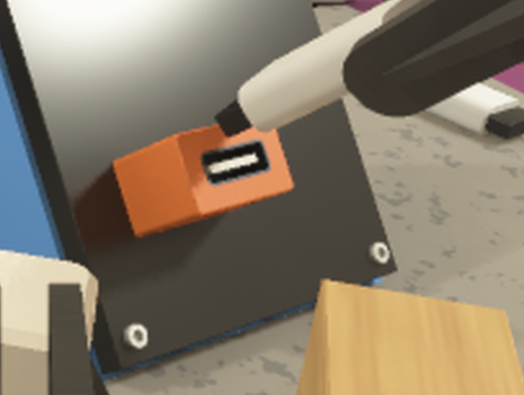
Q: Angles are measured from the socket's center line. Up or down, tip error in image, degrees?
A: Down 3°
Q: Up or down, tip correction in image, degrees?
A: Up 3°
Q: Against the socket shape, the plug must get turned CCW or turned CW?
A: CW
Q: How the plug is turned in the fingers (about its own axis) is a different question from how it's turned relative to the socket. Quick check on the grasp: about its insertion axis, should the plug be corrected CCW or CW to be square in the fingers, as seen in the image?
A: CCW
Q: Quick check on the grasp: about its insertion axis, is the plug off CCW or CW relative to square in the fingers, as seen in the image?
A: CW
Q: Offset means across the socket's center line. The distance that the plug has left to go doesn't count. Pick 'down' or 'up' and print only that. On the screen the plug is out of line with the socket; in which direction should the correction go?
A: down
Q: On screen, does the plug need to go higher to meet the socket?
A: No
